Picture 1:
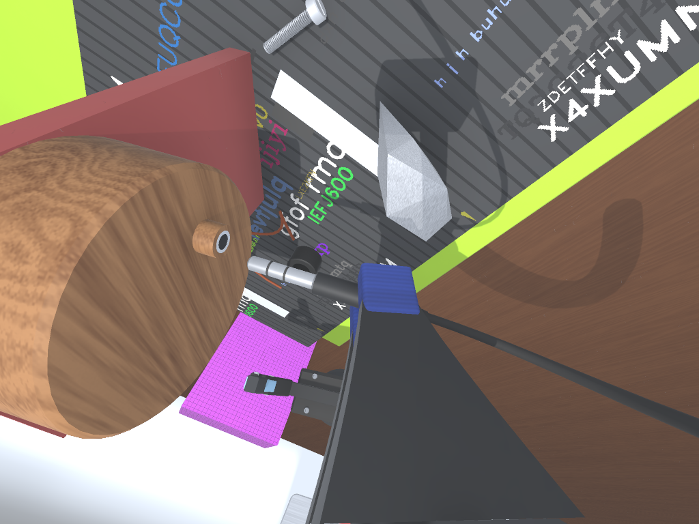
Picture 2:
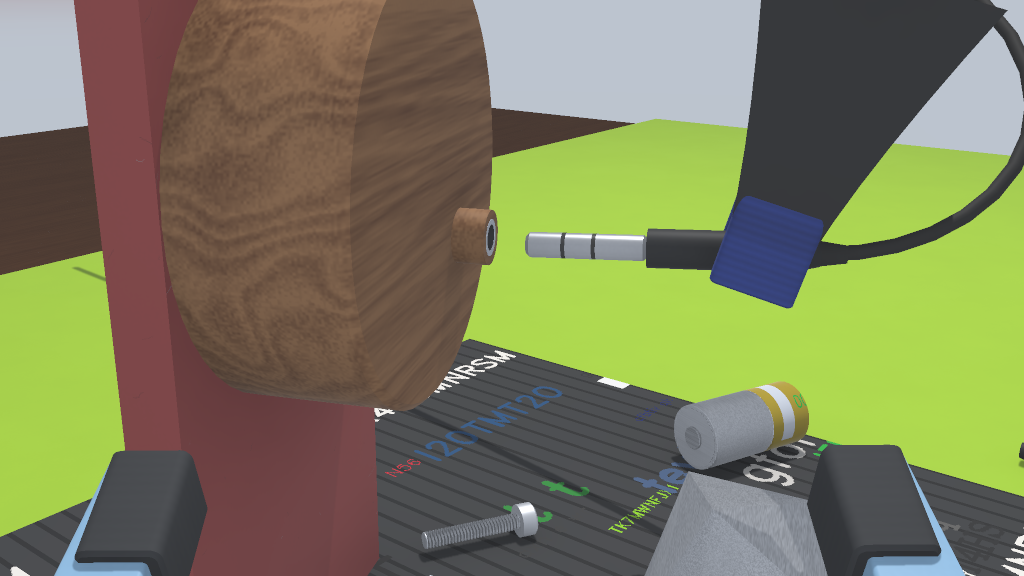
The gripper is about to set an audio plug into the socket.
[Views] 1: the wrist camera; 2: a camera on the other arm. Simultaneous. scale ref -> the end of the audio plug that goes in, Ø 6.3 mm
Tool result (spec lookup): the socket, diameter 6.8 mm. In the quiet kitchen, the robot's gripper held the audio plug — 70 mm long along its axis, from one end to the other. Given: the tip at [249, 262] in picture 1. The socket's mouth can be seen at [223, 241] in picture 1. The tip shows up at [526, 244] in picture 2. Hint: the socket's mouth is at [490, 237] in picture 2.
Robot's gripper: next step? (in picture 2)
Swing the audio plug's back end 2 deg down in the image, pivoting on its tip. Move the audio plug 1.0 mm up in the image and 7.0 mm away from the camera. Then guide it straight in.
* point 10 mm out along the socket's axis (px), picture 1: [246, 248]
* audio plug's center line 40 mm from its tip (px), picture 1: [339, 289]
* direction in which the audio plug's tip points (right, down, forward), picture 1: [-0.95, -0.28, 0.11]
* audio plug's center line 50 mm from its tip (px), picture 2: [731, 250]
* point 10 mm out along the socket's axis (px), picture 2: [528, 240]
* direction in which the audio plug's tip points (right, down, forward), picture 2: [-0.97, -0.04, 0.22]
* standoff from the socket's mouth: 11.2 mm
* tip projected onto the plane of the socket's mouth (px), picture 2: [483, 241]
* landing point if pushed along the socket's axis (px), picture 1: [225, 255]
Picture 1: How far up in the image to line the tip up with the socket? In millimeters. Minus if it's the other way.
5.1
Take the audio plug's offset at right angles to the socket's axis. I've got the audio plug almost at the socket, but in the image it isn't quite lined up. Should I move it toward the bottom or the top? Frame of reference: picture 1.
top
